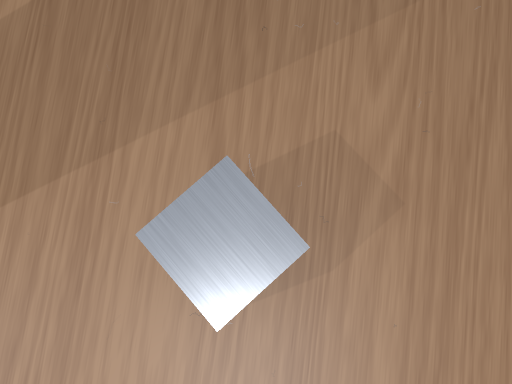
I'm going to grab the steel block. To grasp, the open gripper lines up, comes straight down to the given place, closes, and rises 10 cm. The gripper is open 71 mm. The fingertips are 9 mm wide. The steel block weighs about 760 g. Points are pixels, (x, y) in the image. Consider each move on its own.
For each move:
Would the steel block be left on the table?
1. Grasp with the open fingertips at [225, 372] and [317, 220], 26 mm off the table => Yes.
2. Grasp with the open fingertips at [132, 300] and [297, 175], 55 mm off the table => Yes.
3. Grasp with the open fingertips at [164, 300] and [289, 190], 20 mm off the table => No.
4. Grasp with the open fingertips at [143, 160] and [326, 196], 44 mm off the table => Yes.
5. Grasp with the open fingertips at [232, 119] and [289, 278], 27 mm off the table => Yes.
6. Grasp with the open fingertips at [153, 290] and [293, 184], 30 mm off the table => No.
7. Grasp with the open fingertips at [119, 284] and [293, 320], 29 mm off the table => Yes.
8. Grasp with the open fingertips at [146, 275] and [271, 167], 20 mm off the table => No.
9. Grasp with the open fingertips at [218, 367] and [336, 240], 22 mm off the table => Yes.
